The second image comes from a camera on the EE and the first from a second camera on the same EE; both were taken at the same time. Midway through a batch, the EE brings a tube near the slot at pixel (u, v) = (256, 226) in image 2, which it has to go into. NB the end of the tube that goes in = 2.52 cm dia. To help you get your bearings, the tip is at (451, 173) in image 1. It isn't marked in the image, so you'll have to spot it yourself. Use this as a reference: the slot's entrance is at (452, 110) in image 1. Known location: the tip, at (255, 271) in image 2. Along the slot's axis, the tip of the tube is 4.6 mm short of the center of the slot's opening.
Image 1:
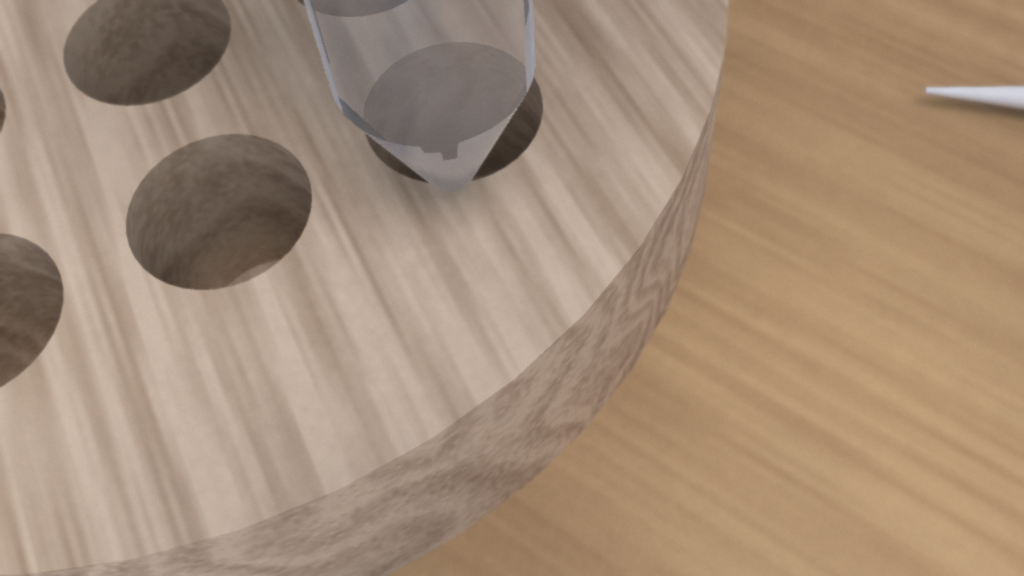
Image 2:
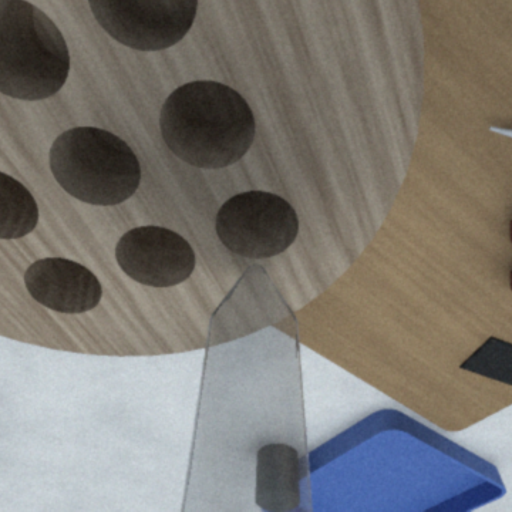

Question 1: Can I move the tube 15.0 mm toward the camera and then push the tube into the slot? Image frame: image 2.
Yes. It's already straight, so go ahead.
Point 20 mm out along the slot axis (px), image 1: (435, 14)
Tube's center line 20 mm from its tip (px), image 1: (434, 77)
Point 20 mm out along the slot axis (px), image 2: (254, 269)
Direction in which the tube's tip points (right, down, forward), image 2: [-0.01, -0.49, 0.87]
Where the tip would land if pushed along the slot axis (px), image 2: (256, 261)
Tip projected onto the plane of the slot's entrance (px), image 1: (454, 192)
